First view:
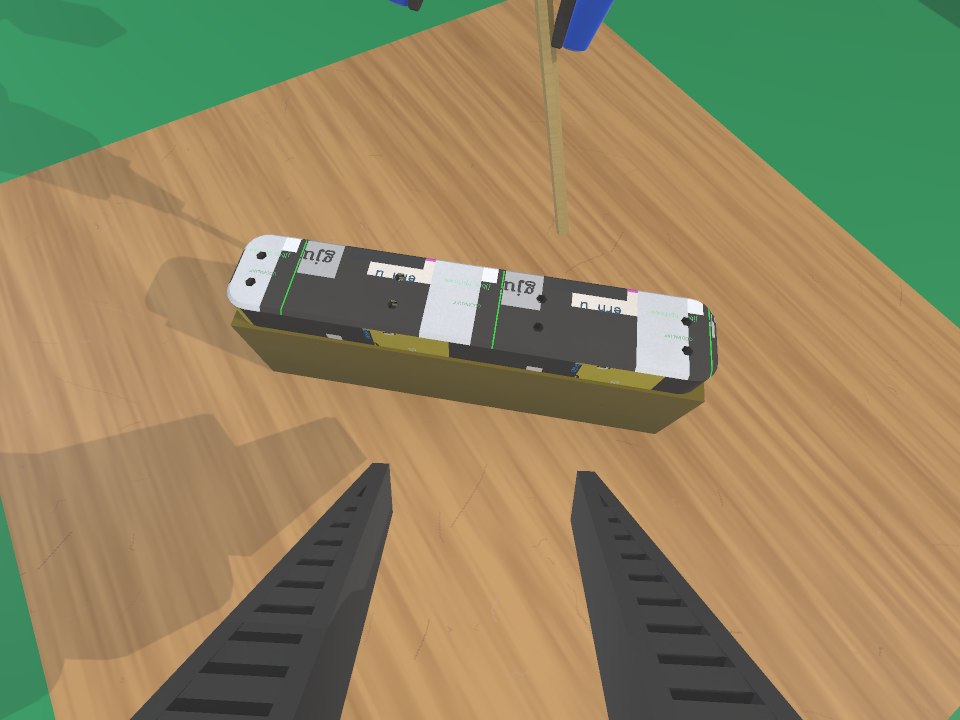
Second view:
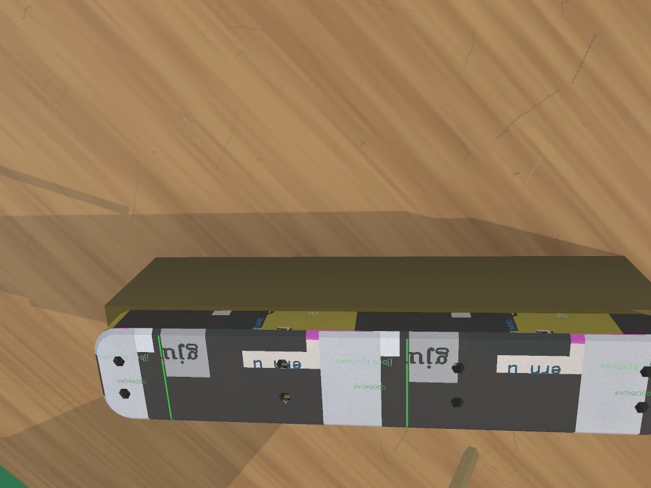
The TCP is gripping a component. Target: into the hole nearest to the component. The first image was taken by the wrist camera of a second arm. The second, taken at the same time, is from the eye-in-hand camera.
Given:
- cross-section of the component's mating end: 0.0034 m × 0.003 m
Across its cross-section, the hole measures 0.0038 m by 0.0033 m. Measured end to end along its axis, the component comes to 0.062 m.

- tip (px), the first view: (562, 232)
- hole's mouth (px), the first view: (541, 298)
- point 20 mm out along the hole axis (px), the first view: (553, 263)
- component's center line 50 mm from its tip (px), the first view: (544, 17)
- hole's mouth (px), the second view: (458, 368)
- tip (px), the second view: (472, 452)
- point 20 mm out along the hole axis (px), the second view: (465, 411)
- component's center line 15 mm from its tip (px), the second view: (458, 485)
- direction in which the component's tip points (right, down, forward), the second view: [0.40, -0.12, 0.91]
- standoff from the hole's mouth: 35.0 mm
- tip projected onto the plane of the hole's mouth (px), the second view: (457, 369)
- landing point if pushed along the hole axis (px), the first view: (540, 299)
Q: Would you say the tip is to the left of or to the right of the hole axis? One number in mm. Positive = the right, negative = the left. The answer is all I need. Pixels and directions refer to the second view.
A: -0.3
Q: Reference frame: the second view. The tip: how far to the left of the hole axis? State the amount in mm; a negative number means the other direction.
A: 0.3
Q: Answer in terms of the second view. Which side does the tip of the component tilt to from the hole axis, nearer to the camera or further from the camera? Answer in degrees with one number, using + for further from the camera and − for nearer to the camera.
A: 15.1
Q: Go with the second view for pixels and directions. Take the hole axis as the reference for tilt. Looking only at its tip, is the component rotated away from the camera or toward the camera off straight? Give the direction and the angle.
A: Away from the camera, 15.1°
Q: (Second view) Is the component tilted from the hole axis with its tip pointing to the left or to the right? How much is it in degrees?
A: right, 14.5 degrees
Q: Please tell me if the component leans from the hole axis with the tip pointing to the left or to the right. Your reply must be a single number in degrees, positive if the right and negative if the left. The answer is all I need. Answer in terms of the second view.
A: 14.5
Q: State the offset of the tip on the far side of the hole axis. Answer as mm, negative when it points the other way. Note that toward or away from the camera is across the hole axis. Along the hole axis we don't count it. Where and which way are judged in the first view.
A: -0.5
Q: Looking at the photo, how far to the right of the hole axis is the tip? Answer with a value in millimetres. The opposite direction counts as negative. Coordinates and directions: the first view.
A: -0.1
